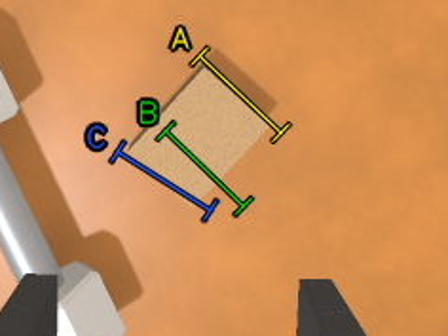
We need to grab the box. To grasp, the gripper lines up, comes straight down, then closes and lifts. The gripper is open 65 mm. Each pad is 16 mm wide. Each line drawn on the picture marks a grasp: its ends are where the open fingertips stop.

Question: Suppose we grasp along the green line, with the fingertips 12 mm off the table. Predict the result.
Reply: A finger hits the box on the way in.
